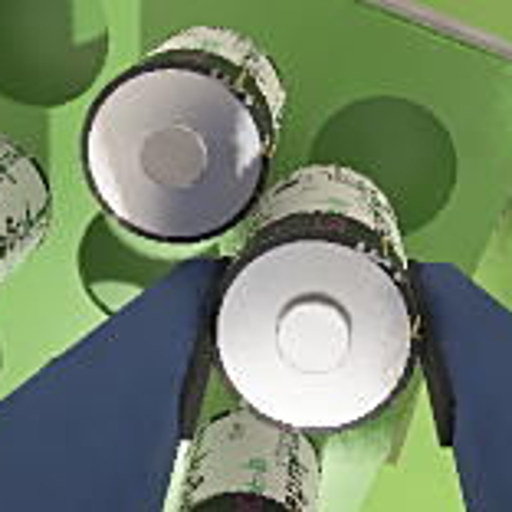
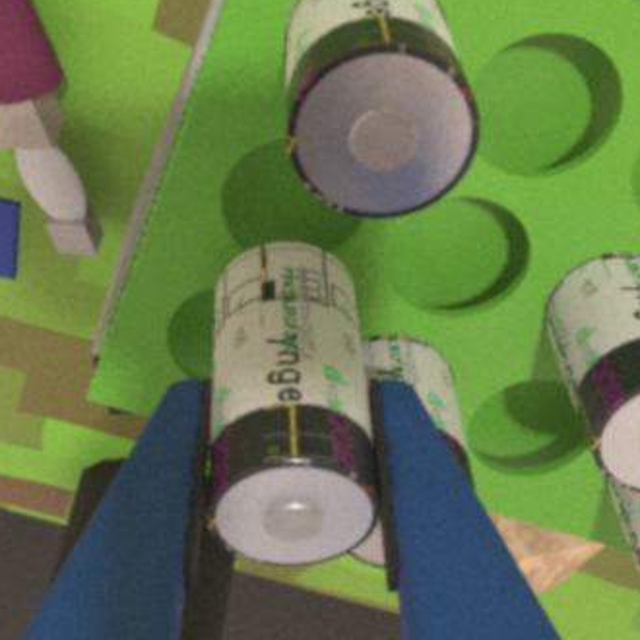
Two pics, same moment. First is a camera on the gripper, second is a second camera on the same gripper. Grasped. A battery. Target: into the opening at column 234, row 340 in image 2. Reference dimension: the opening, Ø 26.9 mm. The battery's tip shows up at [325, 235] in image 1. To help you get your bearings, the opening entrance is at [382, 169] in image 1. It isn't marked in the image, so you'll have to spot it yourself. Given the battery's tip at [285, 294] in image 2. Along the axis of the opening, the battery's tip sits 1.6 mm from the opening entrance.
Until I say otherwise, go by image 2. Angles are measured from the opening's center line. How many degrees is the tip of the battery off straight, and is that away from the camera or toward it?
7°, toward the camera
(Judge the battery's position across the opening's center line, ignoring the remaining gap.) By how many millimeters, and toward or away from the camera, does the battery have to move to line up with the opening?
12.7 mm away from the camera.
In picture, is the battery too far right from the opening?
Yes
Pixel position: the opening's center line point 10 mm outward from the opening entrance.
[232, 373]
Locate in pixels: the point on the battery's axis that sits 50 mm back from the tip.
[294, 517]
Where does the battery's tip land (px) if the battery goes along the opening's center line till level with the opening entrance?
[285, 289]
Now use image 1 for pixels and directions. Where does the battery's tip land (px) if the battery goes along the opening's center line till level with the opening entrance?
[325, 232]
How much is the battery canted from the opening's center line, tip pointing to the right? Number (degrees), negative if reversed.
1
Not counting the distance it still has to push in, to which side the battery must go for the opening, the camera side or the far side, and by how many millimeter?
To the camera side, 10.8 mm.
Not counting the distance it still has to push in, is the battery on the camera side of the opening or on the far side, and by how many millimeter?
On the far side, 10.8 mm.
